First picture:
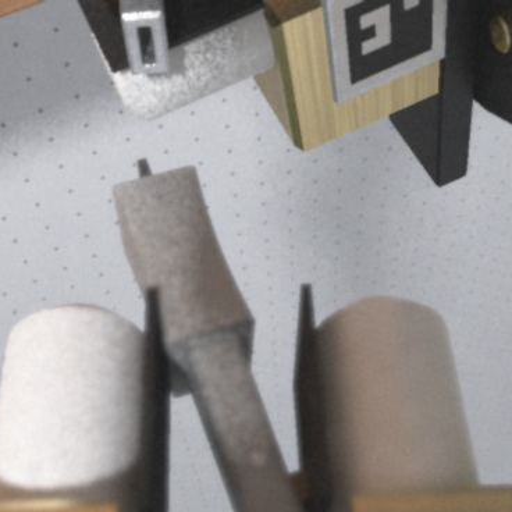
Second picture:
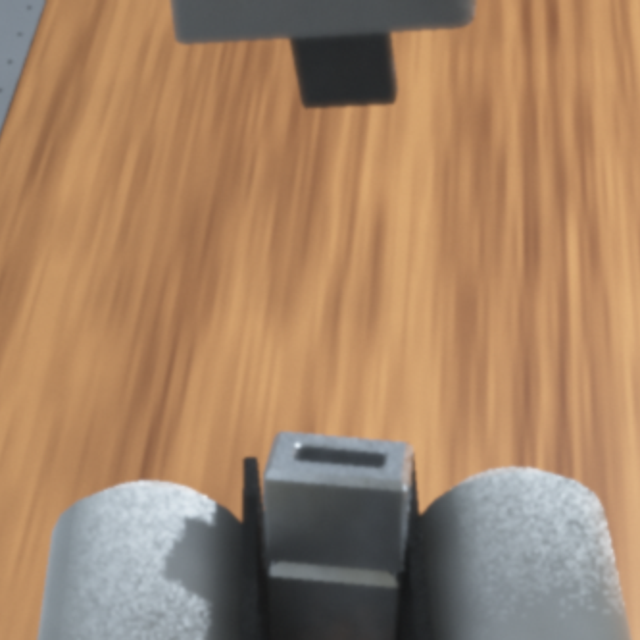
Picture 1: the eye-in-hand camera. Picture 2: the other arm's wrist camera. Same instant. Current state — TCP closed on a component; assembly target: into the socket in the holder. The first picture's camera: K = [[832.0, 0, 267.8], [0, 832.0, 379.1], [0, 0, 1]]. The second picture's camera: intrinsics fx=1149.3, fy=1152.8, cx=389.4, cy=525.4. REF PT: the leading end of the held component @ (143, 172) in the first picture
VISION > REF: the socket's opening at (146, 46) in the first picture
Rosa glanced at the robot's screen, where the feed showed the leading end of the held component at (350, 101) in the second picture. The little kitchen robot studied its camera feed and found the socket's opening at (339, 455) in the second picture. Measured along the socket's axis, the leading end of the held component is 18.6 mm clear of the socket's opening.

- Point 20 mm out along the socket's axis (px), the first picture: (157, 181)
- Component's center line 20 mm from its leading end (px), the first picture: (207, 348)
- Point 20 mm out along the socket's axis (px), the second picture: (347, 77)
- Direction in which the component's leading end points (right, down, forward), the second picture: [0.12, 0.64, 0.76]
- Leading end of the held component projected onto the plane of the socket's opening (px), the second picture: (343, 441)
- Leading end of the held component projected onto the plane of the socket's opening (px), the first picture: (134, 47)

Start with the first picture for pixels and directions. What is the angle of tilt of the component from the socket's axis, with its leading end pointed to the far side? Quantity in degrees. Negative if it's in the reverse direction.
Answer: -7

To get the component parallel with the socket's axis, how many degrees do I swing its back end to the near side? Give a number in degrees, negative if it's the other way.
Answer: 7

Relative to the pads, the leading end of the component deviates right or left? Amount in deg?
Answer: Left, 17°

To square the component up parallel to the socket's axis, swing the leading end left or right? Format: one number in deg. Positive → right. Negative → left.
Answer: 13

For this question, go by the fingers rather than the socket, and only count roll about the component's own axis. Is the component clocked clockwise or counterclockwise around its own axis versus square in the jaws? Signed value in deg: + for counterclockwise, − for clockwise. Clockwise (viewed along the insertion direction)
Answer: -2

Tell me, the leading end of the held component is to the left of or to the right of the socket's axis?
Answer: Left

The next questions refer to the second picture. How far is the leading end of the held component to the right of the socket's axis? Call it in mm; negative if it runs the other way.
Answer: 0.2

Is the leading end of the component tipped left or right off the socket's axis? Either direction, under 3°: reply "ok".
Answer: Right
